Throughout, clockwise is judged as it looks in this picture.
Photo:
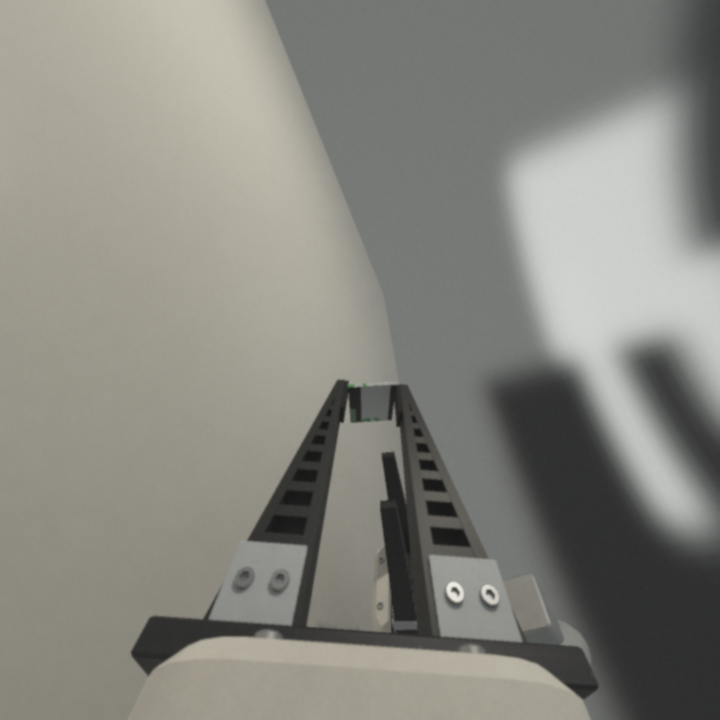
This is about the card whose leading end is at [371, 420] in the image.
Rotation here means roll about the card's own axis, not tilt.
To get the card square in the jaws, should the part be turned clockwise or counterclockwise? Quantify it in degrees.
8° clockwise
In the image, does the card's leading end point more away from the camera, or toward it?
away
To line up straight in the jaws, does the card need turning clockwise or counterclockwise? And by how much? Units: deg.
8° clockwise
